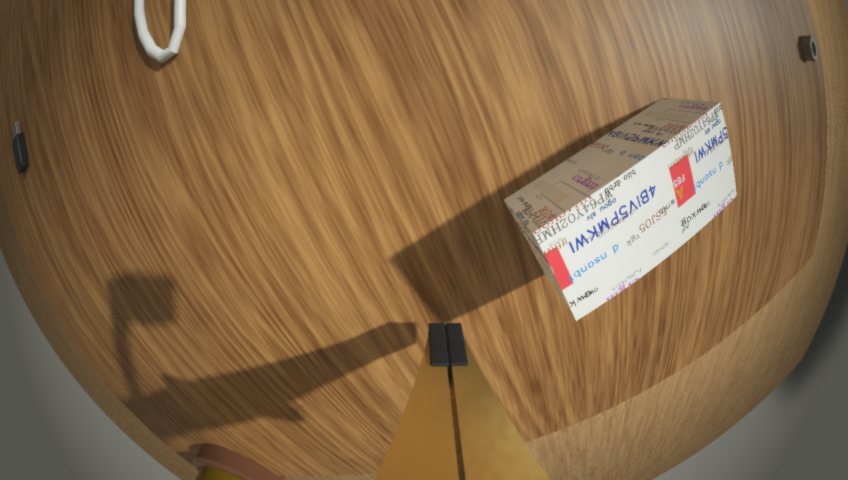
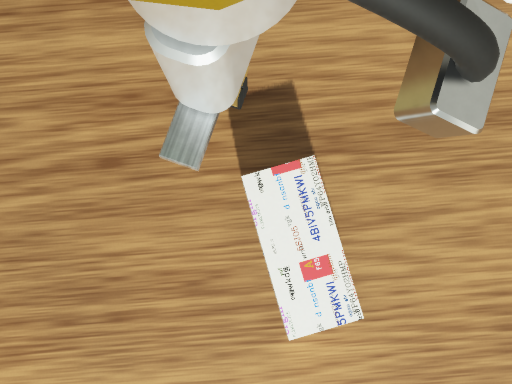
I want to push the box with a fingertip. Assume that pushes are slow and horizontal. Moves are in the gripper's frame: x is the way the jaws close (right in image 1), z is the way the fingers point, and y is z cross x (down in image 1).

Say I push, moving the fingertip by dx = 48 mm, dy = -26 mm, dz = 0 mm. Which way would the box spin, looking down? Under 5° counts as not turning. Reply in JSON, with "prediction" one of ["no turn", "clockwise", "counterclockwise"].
{"prediction": "counterclockwise"}

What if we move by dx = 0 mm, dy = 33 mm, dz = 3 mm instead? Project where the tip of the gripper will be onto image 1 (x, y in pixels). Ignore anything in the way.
(439, 385)

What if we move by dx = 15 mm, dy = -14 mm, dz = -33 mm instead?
(512, 374)

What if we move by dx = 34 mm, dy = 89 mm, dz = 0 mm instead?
(493, 445)

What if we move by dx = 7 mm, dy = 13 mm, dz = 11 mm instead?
(456, 340)
